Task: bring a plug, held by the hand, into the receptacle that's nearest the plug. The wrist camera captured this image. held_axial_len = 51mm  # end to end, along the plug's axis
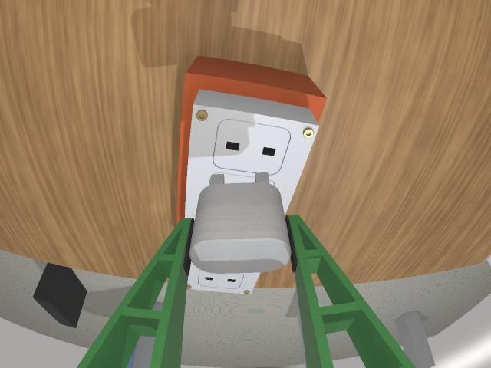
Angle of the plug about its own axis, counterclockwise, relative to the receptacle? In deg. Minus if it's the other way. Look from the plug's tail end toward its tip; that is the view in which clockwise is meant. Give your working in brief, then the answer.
Across its tip, its midline runs from (211, 177) to (267, 175)
Matched to the receptacle, that would run from (212, 172) to (267, 180)
So it's rolled about 12° counterclockwise
So: 12
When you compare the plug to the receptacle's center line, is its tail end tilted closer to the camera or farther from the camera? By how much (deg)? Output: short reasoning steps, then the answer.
If it were straight, the plug would be seen about 38° from end-on
It's seen about 35° from end-on
Its tail end leans 38 - 35 = 3° closer to the camera, so its tip points farther from the camera
So: closer, 3 degrees
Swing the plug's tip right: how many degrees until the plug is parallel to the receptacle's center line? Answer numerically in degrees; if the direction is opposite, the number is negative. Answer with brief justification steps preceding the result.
Tip at (239, 176)
50 mm back along its center line: (240, 255)
If it were straight, that would be at (241, 258)
The difference has a component of 1.0 px left
At about 2.74 px/mm, that's 1.0 / 2.74 = 0.4 mm
Its tail end leans asin(0.4 / 50) = 0° that way
So: 0
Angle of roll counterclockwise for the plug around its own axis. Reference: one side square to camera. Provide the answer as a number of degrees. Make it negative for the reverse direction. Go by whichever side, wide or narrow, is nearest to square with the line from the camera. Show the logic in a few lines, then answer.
Across its tip, its midline runs from (211, 177) to (267, 175)
Square to the camera, that would run from (211, 176) to (267, 176)
So it's rolled about 2° counterclockwise
So: 2
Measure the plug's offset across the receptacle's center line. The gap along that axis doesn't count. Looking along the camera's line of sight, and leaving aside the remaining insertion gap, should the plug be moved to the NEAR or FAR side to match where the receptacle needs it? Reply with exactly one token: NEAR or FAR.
FAR
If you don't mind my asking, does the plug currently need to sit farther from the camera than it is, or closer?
farther
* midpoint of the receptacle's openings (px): (250, 148)
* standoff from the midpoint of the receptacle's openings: 28.1 mm
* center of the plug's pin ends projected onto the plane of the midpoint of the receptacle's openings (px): (239, 147)
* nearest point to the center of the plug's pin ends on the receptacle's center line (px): (253, 177)
